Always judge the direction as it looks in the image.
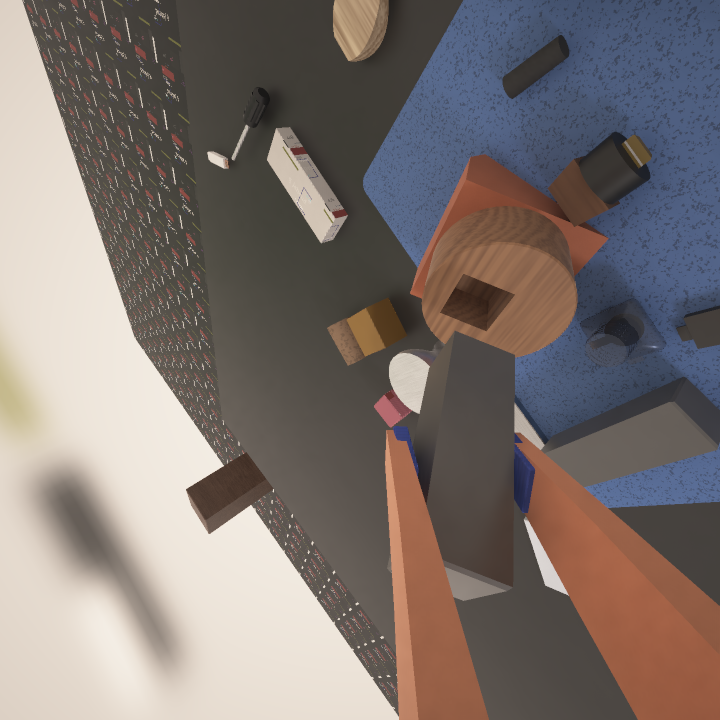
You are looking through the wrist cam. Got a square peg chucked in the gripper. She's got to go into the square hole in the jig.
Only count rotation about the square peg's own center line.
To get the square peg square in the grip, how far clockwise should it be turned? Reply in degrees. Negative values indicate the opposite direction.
-14.2
